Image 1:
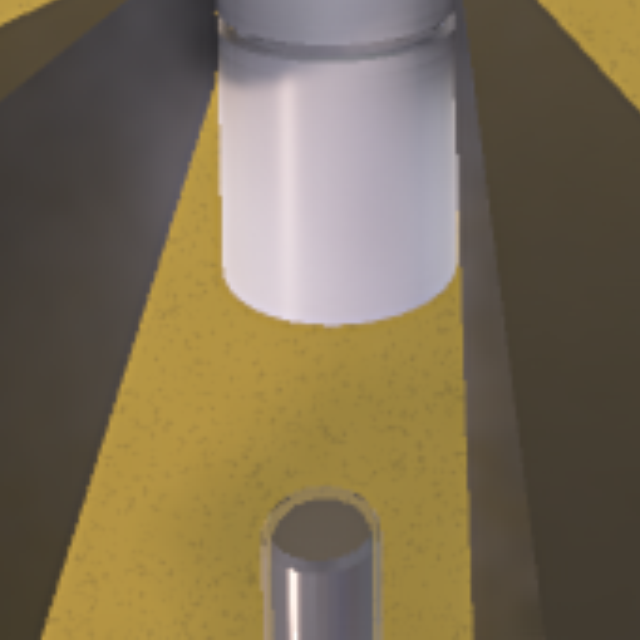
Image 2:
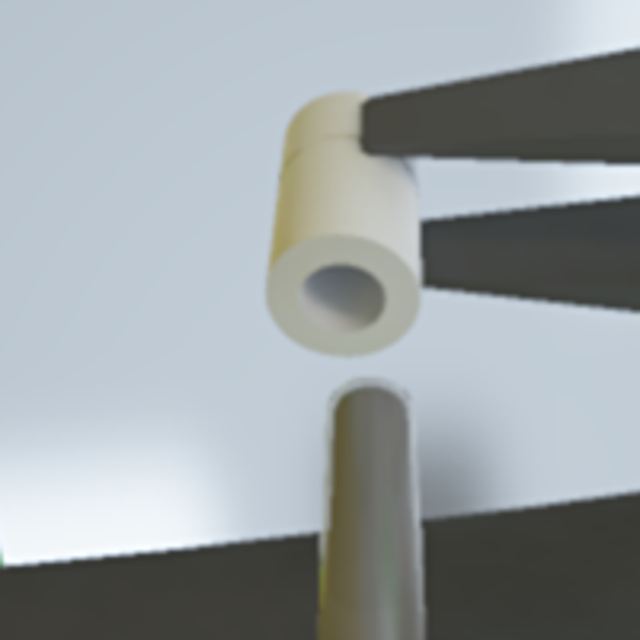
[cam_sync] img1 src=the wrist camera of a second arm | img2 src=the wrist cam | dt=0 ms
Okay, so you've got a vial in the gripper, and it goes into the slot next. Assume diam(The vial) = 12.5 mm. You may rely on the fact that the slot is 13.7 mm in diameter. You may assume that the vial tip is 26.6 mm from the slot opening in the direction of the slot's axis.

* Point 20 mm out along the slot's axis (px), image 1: [343, 433]
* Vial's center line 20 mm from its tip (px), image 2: [371, 514]
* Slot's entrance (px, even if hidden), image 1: [340, 259]

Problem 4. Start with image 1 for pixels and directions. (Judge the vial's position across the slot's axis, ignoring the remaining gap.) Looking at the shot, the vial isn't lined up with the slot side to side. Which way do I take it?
Right
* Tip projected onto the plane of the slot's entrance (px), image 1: [317, 284]

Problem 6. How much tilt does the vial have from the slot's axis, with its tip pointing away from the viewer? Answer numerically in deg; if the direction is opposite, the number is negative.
1
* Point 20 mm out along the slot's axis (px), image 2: [338, 385]
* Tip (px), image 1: [321, 522]

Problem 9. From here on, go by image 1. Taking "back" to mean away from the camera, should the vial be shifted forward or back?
back

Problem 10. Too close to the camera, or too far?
Too close.
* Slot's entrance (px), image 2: [343, 299]
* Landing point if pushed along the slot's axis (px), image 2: [373, 287]
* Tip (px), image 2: [370, 406]

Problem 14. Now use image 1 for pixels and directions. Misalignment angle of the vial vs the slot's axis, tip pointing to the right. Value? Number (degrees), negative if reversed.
0
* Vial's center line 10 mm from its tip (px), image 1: [322, 609]
